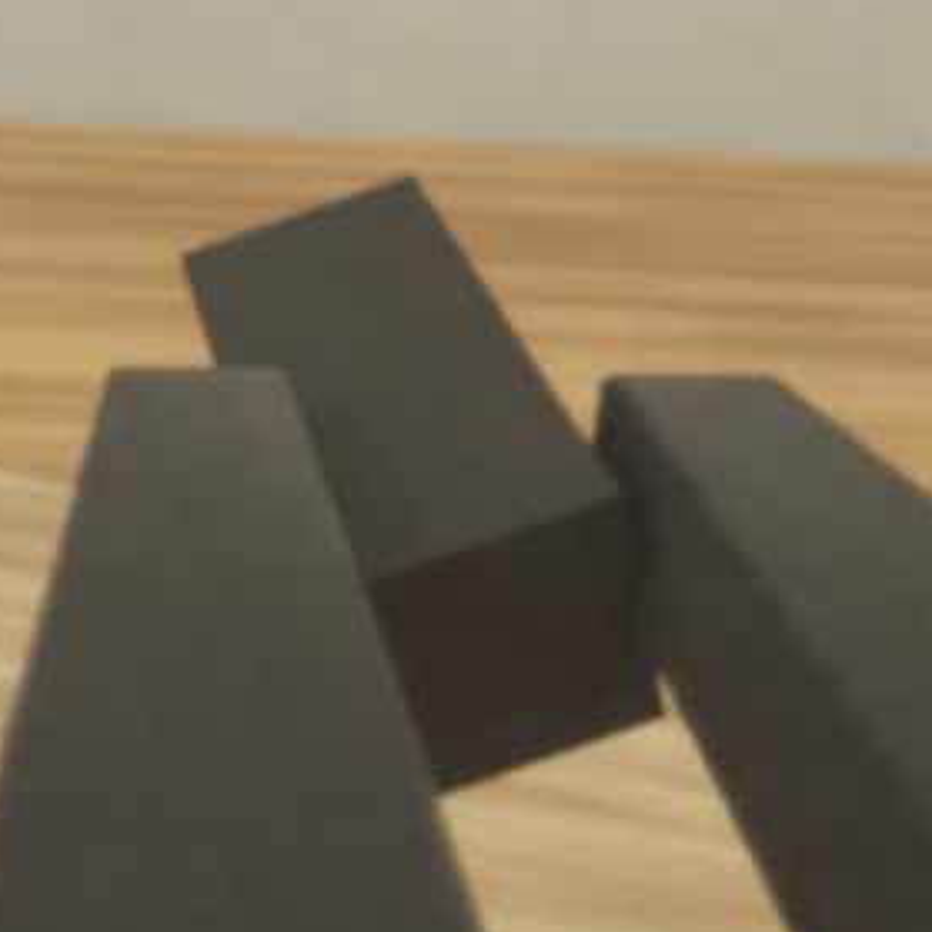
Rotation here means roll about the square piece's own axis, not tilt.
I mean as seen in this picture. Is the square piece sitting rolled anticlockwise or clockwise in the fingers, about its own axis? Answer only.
Anticlockwise
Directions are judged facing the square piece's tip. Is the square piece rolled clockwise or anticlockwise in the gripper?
Clockwise
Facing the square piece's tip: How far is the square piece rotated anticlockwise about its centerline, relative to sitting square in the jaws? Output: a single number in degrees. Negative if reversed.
-19
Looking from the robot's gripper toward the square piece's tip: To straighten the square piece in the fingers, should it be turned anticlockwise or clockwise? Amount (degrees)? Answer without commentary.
Clockwise, 19°
